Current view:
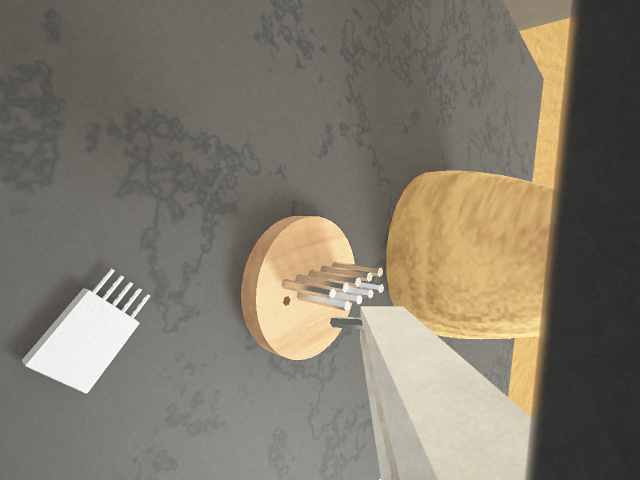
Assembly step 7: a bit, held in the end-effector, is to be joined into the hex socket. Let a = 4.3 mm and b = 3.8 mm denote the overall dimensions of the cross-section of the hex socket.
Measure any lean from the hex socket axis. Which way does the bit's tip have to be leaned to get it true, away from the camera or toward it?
Toward
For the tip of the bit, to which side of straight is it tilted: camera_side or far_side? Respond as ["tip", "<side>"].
["tip", "far_side"]
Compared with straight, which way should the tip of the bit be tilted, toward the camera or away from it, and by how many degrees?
Toward the camera, 4°
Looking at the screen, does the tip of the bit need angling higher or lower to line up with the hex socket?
Higher
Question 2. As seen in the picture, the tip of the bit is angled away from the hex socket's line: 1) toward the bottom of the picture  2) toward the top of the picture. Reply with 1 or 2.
1
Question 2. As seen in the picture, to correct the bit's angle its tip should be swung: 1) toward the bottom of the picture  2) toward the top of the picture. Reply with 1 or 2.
2
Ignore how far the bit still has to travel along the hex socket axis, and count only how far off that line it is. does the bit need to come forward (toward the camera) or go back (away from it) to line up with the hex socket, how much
back, 1.1 mm
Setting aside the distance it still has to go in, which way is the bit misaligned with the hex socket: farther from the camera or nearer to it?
Nearer
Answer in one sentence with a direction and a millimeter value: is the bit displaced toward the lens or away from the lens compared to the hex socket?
It is displaced 1.1 mm toward the lens.
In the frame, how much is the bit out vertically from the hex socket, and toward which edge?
3.3 mm, toward the bottom edge
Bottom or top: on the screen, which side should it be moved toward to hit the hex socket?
top
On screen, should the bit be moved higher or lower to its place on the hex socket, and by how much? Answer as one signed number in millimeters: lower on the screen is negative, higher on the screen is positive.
+3.3 mm
